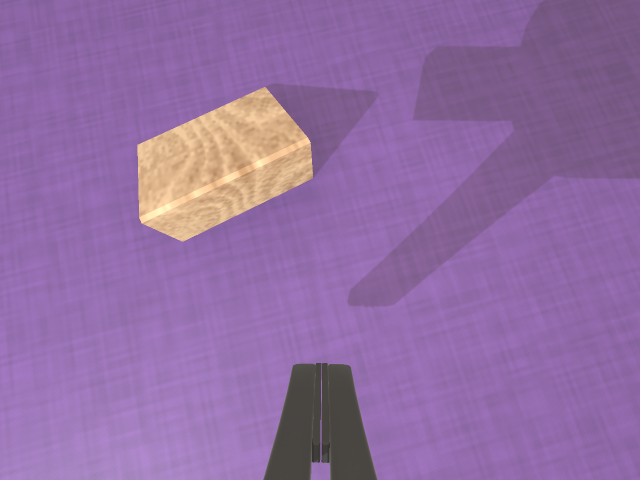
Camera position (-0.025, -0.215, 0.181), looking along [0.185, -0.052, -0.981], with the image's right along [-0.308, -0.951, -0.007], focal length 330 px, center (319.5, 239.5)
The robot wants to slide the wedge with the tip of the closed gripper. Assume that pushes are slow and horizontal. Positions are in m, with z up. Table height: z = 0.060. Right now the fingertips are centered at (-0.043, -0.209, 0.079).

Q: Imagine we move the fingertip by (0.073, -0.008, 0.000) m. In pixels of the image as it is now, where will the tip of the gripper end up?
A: (276, 143)

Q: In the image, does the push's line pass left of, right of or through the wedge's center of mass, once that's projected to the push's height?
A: Right of it

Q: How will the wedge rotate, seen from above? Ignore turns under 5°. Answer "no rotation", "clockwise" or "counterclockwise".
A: counterclockwise

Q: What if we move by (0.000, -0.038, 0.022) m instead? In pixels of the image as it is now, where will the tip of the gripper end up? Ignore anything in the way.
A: (477, 335)

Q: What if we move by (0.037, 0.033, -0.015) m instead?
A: (202, 287)

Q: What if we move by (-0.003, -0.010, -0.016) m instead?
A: (351, 359)

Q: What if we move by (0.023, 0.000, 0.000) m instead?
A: (298, 295)
